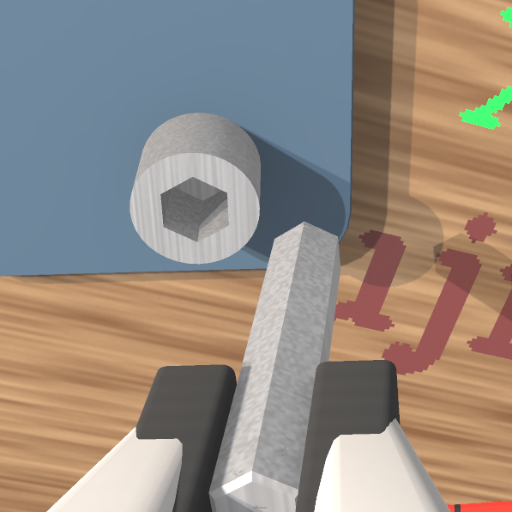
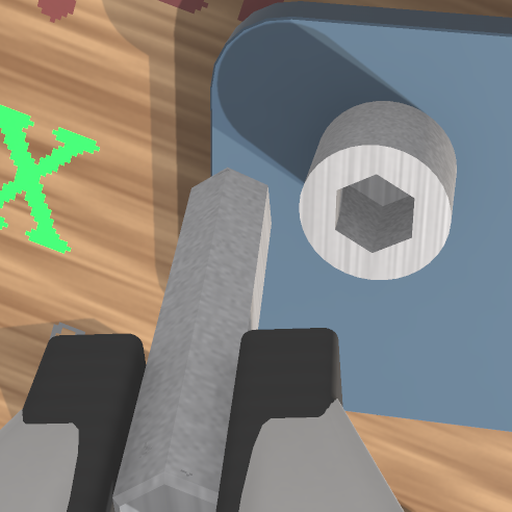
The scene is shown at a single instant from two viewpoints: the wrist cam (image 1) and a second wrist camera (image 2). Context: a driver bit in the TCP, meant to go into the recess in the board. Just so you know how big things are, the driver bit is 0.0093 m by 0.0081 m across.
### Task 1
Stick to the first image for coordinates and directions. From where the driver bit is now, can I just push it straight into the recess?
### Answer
Not yet. Tilt the driver bit's tail end 7° to the right, pivoting on its tip. Roll it 5° clockwise, as seen from its tail end. Move the driver bit 15 mm to the left and 2 mm toward the viewer. Then guide it straight in.
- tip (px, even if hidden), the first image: (308, 251)
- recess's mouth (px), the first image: (195, 210)
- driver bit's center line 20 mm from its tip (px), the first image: (290, 343)
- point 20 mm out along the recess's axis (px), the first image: (182, 298)
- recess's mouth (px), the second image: (374, 214)
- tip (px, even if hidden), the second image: (232, 203)
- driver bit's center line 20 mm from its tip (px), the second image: (211, 315)
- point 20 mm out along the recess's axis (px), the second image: (350, 314)
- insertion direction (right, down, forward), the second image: [0.16, -0.40, 0.90]
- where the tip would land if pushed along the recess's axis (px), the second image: (244, 177)
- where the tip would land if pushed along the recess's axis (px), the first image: (306, 226)
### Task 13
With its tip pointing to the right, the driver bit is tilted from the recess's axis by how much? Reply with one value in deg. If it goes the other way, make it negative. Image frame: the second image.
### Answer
-8
